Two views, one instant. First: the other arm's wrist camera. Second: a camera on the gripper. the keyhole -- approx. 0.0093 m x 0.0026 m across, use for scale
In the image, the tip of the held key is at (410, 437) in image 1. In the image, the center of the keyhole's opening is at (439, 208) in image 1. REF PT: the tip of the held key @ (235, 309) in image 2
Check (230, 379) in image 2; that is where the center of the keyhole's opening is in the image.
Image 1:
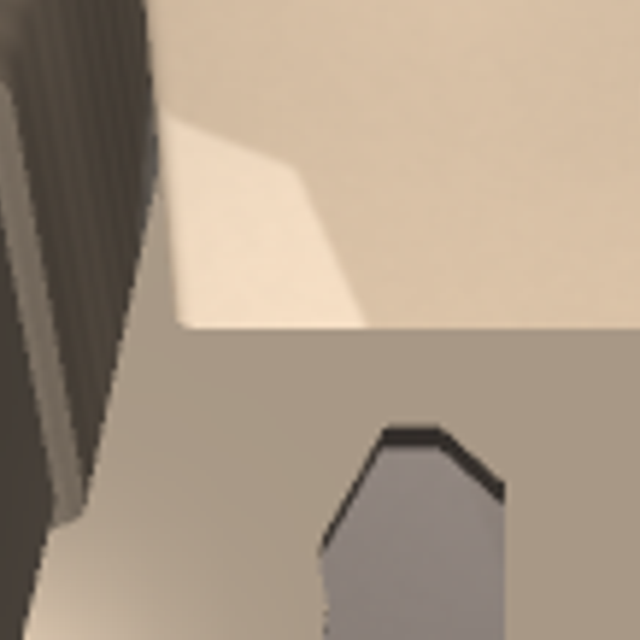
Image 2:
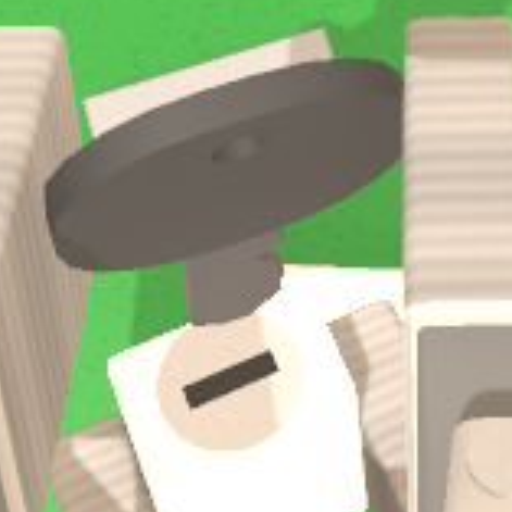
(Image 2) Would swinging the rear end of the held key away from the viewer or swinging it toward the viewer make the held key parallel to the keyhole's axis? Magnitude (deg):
13.4° away
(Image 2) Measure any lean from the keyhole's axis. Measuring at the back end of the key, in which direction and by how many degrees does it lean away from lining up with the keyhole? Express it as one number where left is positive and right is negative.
-2.6°
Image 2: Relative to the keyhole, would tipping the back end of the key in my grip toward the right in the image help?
No
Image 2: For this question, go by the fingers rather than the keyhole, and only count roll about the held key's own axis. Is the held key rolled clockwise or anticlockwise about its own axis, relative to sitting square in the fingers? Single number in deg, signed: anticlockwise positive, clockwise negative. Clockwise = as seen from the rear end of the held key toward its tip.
+19.6
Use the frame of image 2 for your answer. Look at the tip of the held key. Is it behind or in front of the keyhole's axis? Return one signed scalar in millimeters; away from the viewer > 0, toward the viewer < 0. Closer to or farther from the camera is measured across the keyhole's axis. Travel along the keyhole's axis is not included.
+0.3
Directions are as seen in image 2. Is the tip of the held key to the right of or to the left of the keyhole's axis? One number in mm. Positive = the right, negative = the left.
+1.8
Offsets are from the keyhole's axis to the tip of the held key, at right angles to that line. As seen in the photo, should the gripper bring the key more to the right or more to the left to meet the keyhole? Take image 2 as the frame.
It should bring it more to the left.
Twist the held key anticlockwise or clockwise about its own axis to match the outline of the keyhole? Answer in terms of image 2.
anticlockwise
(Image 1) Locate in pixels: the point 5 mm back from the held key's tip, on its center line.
(411, 537)
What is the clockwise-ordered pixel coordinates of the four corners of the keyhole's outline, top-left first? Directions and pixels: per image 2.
(181, 387), (270, 349), (279, 371), (190, 410)
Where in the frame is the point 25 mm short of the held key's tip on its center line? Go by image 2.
(234, 228)
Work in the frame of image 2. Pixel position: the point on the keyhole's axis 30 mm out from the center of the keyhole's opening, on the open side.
(196, 226)
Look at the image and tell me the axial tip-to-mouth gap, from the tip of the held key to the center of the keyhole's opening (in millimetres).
13.2
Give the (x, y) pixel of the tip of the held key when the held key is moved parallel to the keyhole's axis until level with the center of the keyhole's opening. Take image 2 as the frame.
(248, 372)
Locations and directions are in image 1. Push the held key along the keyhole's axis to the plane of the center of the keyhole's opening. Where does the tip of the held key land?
(397, 208)
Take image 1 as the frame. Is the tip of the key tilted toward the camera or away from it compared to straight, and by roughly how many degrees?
Away from the camera, 13.5°
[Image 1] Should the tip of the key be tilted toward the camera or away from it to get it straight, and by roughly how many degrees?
Toward the camera, 13.5°
